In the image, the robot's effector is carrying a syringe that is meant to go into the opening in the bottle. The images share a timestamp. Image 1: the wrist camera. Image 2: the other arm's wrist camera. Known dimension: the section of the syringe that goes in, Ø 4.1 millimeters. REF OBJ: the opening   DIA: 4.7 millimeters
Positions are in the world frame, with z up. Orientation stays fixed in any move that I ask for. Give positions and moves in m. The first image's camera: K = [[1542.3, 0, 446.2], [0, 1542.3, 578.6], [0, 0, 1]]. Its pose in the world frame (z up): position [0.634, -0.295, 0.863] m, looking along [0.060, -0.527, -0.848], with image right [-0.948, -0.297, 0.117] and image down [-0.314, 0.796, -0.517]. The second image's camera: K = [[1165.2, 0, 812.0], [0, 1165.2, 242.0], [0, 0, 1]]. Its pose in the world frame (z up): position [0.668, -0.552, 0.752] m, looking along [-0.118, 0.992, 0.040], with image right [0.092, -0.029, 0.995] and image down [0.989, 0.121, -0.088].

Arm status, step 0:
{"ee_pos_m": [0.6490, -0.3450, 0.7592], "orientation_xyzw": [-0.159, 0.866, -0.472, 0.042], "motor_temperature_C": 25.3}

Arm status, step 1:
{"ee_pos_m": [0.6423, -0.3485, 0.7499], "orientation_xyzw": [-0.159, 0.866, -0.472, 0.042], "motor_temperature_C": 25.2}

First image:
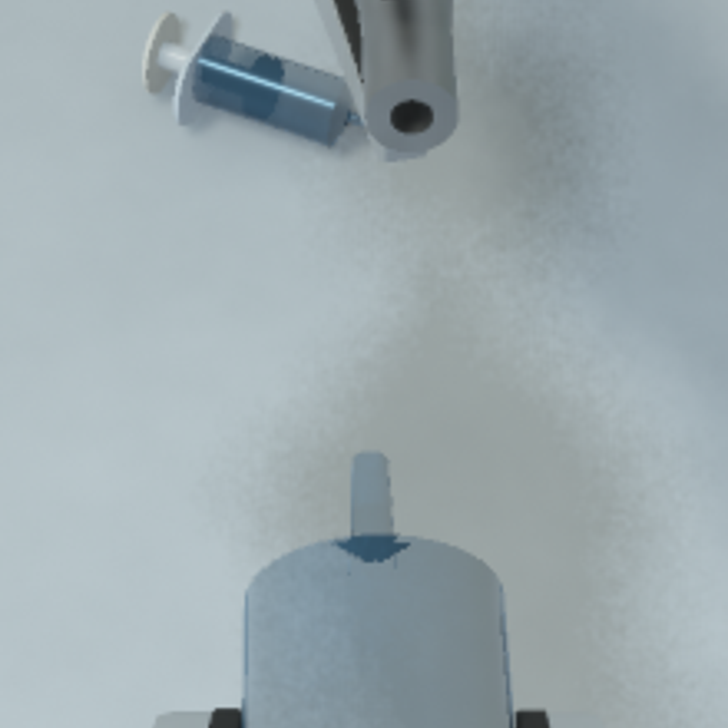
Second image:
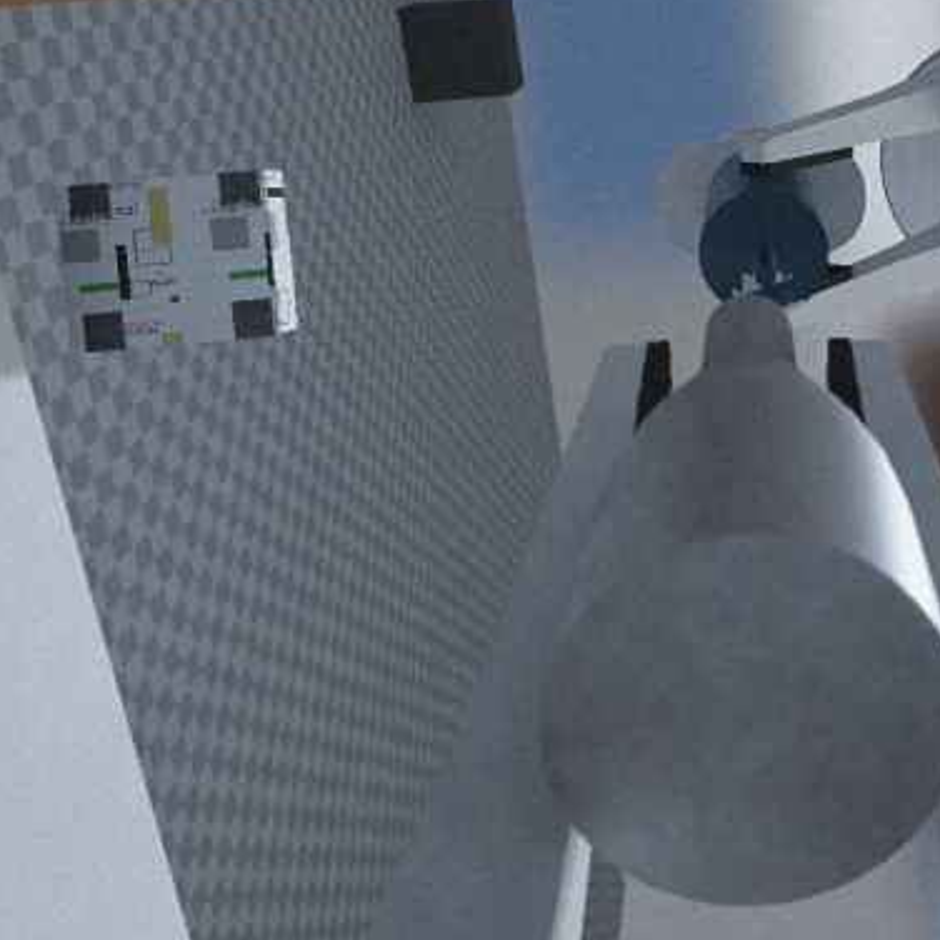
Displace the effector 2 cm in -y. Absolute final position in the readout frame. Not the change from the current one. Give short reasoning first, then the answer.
Now at [0.6423, -0.3485, 0.7499]
Move by [0.0000, -0.0200, 0.0000]
x: 0.6423 + 0.0000 = 0.6423
y: -0.3485 - 0.0200 = -0.3685
z: 0.7499 + 0.0000 = 0.7499
Answer: [0.6423, -0.3685, 0.7499]
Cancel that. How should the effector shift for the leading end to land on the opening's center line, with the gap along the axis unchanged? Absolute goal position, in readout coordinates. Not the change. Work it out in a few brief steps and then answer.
Now at [0.6423, -0.3485, 0.7499]
Move by [-0.0055, -0.0020, -0.0022]
x: 0.6423 - 0.0055 = 0.6368
y: -0.3485 - 0.0020 = -0.3505
z: 0.7499 - 0.0022 = 0.7477
Answer: [0.6368, -0.3505, 0.7477]
